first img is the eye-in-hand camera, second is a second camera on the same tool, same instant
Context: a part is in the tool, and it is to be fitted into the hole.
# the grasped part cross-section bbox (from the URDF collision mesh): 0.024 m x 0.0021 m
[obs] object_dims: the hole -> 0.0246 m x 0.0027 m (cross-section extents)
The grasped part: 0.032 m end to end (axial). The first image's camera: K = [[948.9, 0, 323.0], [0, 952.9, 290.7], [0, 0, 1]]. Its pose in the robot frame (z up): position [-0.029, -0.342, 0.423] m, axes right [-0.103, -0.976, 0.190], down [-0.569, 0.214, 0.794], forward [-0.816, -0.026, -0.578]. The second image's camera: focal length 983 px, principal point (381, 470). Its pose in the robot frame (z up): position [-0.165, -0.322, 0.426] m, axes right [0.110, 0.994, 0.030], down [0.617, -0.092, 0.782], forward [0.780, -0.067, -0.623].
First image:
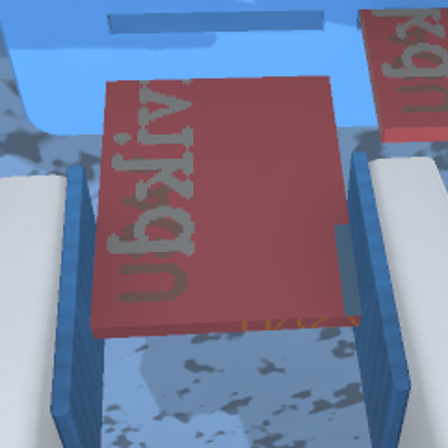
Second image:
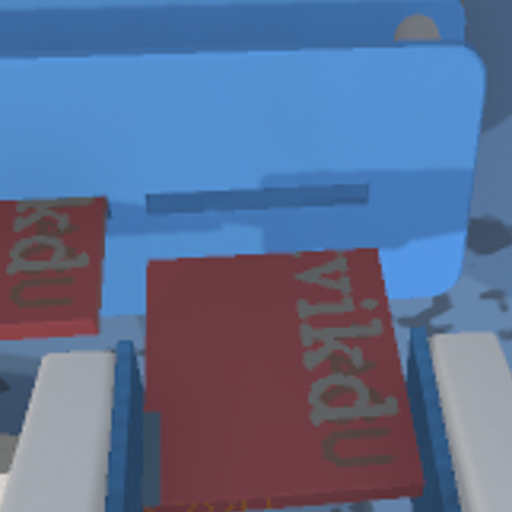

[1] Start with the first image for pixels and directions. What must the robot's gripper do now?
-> It's lined up and straight, so slide it straight in.
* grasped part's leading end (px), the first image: (219, 84)
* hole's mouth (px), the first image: (217, 23)
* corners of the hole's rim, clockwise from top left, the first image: (107, 15), (323, 11), (322, 30), (110, 35)
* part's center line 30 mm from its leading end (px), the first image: (227, 308)
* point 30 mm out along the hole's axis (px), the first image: (224, 221)
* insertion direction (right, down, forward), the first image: [-0.09, -0.80, 0.59]
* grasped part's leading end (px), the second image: (264, 260)
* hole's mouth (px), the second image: (258, 200)
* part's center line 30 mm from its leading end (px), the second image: (284, 483)
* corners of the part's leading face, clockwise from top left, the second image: (147, 258), (377, 246), (376, 262), (150, 274)
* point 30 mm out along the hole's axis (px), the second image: (276, 396)
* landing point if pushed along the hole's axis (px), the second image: (258, 200)
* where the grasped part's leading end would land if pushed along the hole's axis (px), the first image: (217, 23)
